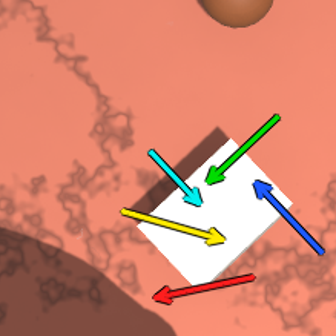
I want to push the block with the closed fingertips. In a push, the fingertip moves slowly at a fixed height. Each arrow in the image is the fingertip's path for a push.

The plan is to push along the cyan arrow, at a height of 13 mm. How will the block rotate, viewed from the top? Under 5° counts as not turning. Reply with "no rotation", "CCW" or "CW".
no rotation
